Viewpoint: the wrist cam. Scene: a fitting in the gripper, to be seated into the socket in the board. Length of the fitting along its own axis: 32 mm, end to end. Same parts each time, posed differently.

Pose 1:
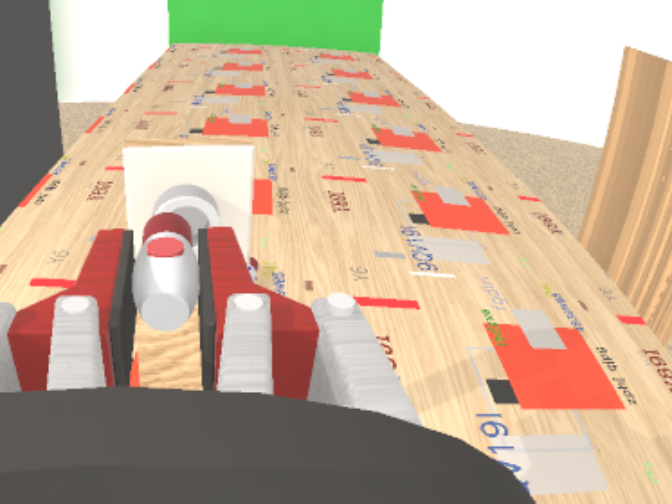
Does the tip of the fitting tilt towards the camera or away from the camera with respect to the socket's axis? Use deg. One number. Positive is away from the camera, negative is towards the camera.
0
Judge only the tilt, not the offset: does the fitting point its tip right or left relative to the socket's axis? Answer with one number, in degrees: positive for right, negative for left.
1
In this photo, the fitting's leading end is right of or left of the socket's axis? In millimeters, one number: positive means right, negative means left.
-4.9

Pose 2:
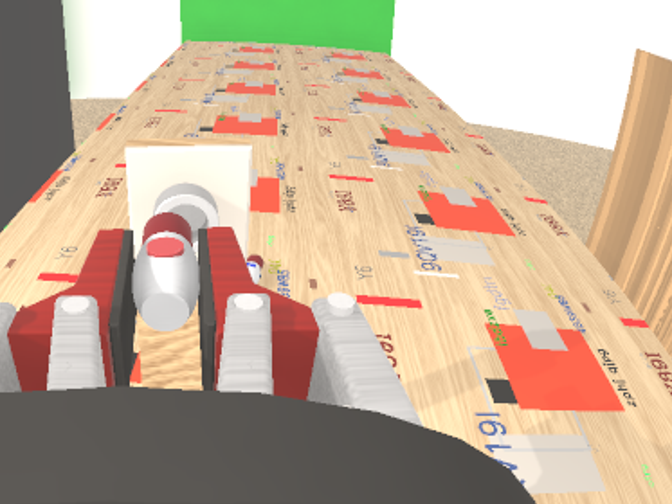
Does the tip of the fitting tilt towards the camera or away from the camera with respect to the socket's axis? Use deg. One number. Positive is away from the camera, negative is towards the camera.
0
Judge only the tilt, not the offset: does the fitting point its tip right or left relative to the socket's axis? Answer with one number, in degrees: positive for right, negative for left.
0
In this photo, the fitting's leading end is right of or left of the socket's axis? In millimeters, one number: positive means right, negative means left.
-4.7

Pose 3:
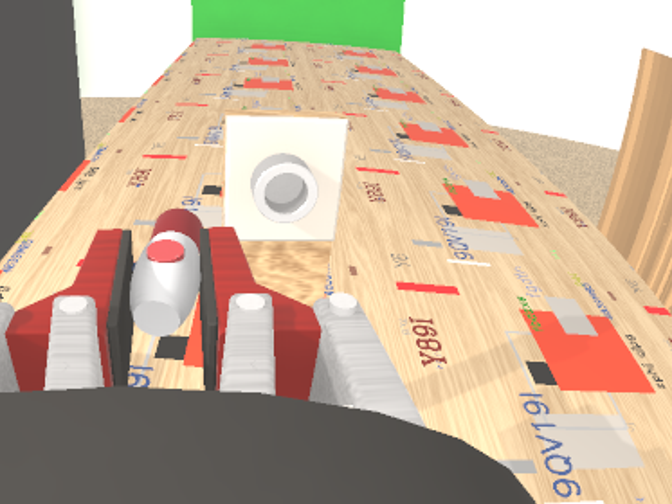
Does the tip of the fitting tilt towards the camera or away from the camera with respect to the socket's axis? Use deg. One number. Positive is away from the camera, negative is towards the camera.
-4
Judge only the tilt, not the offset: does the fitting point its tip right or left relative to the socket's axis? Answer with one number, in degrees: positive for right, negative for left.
9
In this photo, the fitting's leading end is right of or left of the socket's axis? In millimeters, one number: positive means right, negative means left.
-28.6

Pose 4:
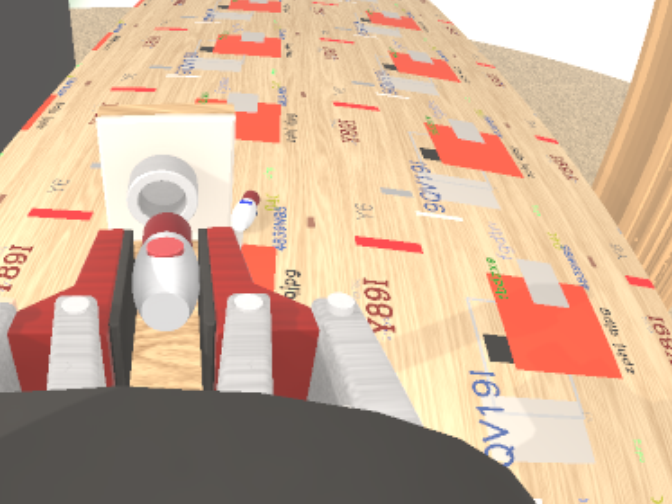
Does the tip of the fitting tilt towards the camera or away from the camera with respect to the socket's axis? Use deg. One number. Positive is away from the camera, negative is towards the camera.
10
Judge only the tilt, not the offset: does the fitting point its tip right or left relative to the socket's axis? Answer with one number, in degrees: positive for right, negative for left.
0
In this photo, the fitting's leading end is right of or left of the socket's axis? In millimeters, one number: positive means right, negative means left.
1.6

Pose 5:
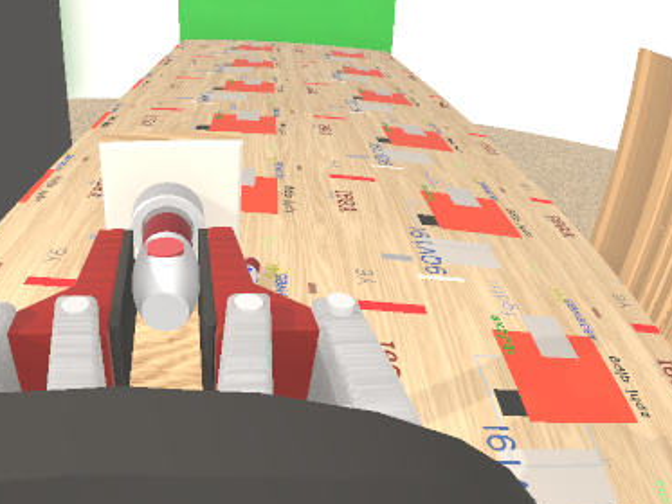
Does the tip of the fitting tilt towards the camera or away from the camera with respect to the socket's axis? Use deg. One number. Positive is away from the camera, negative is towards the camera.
0
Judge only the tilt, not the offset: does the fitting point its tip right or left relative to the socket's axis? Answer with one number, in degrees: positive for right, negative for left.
0
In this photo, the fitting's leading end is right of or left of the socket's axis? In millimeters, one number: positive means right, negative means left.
0.0

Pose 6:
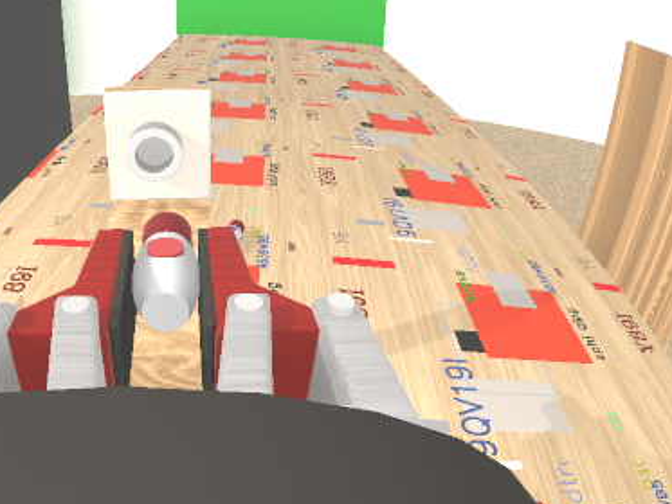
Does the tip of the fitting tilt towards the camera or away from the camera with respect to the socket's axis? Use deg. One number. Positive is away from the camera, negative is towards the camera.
0
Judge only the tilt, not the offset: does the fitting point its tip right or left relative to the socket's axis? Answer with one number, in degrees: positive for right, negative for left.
0
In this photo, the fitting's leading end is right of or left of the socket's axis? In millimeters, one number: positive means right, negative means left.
4.9

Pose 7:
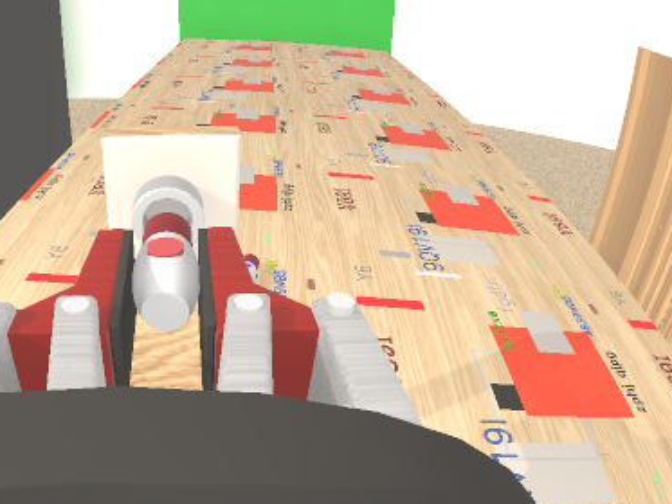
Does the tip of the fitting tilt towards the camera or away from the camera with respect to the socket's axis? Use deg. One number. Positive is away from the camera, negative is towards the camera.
0
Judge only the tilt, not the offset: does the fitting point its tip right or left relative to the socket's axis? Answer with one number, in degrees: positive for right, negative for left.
0
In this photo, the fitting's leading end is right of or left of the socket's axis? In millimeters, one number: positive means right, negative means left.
0.0

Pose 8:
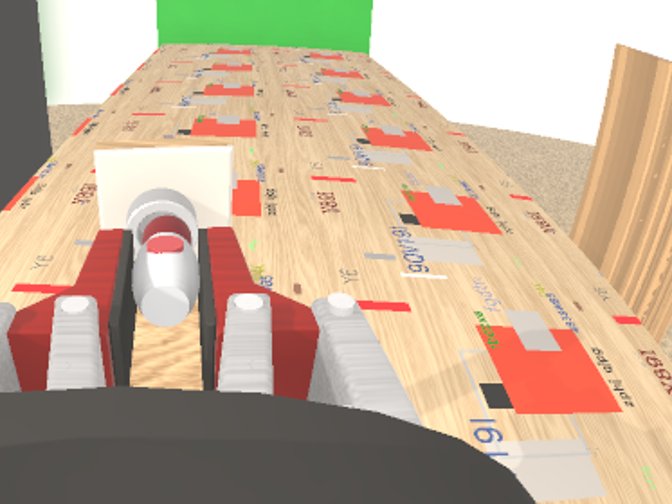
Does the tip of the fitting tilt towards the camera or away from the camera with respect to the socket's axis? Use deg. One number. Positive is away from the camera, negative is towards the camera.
4
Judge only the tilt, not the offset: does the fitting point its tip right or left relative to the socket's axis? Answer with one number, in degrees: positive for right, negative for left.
2
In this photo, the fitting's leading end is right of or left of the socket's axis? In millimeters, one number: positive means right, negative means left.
1.2
